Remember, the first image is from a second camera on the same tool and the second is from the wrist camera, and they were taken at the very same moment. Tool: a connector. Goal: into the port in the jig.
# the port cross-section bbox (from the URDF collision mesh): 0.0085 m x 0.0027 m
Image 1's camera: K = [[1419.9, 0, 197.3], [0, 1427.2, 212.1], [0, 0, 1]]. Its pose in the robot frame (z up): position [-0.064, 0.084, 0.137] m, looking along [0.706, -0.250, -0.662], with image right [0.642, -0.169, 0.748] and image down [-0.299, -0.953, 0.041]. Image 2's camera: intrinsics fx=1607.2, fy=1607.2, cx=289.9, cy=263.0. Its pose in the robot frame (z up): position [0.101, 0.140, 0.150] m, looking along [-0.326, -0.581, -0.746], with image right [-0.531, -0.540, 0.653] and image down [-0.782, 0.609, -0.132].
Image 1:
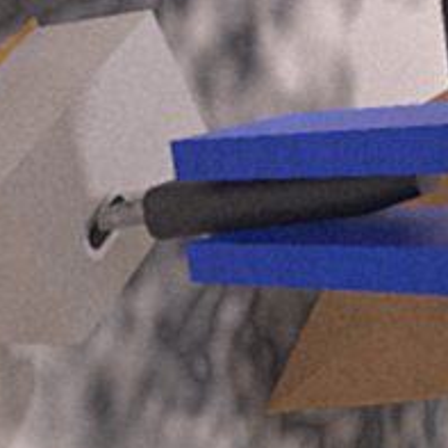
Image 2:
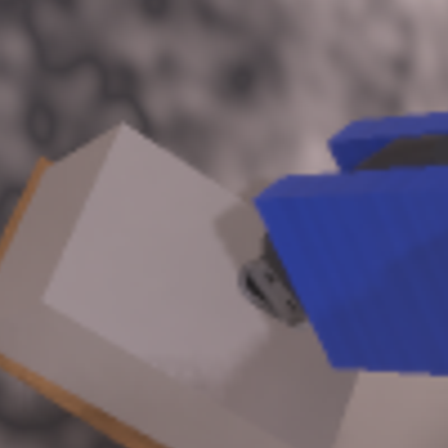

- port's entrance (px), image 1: x=107, y=222
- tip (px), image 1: x=114, y=215
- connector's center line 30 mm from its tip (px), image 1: x=359, y=182
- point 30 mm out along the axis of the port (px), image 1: x=338, y=208
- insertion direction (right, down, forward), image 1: [-0.82, 0.05, 0.57]
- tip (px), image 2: x=275, y=294
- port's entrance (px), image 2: x=278, y=296
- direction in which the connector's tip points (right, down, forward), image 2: [-0.44, 0.29, 0.85]
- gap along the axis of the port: 0.7 mm
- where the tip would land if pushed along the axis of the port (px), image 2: x=271, y=295
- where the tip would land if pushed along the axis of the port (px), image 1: x=109, y=216
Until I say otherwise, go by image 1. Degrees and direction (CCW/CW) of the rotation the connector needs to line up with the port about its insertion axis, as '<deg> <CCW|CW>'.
26.8 CCW
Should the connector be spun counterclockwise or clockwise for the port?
Counterclockwise
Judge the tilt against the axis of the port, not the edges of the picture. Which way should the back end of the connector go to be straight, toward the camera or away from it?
Toward the camera, by 7.0°.
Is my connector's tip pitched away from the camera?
No.
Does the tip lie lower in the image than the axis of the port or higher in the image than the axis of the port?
higher
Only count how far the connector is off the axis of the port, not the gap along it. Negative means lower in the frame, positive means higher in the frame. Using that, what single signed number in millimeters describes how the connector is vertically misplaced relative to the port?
+0.7 mm
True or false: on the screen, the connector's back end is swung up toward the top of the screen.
True
